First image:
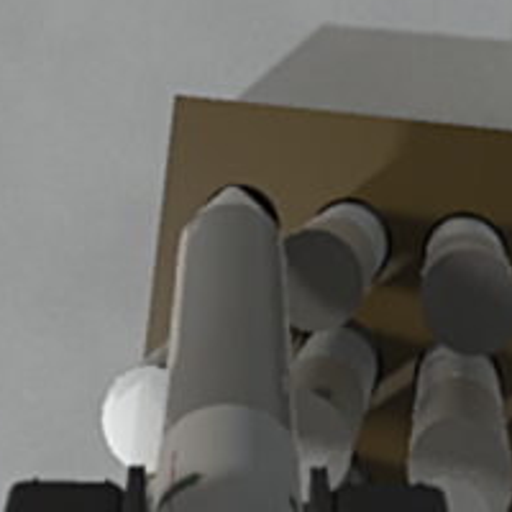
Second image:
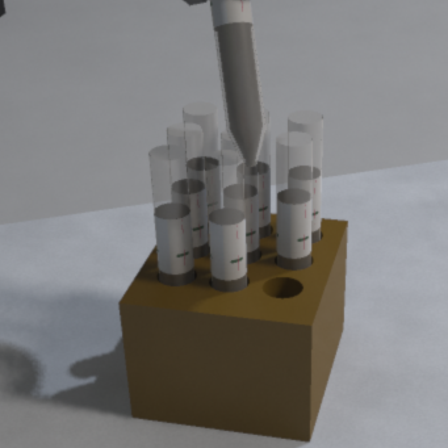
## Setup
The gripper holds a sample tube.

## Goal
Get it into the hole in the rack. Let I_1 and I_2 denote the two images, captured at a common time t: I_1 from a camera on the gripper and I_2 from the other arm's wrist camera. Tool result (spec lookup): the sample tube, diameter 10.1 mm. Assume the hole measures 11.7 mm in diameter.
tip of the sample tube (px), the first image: (232, 197)
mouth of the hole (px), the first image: (239, 226)
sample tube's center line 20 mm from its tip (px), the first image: (230, 326)
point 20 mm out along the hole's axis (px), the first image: (207, 241)
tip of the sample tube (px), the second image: (251, 166)
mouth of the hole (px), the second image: (282, 287)
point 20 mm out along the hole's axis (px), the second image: (282, 224)
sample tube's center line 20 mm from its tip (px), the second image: (241, 86)
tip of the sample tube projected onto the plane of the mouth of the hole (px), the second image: (254, 298)
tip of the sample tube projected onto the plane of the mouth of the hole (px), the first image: (290, 179)

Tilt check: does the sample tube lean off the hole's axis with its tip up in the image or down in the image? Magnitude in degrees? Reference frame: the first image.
up, 28°

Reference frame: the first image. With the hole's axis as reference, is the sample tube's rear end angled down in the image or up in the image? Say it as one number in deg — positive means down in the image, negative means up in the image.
28

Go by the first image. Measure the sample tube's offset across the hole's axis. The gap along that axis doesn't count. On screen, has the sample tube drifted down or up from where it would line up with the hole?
Up

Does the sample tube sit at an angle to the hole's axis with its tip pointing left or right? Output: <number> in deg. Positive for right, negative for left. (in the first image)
-10

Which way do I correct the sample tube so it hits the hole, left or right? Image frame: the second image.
right
